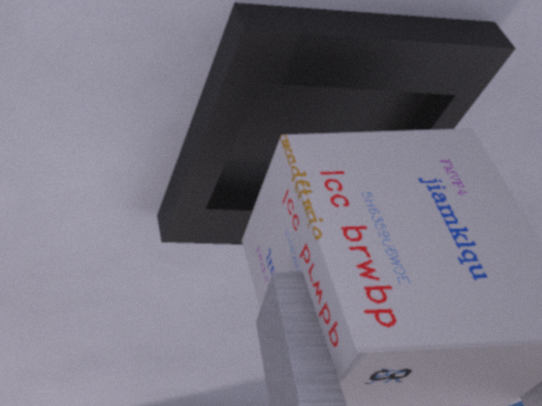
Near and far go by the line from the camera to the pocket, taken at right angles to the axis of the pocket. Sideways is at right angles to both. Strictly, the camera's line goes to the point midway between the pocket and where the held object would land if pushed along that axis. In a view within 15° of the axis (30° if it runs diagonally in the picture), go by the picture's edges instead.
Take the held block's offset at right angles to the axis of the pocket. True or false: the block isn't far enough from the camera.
True
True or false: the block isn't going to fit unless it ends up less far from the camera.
False
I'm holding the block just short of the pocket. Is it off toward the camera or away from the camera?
It's off toward the camera.
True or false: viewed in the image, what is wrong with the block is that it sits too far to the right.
True
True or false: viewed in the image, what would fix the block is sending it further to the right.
False
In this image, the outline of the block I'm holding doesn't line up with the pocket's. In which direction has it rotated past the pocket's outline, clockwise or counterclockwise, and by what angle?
Counterclockwise, 6°.
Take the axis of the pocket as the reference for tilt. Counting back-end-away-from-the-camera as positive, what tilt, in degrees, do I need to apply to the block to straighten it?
-2 degrees
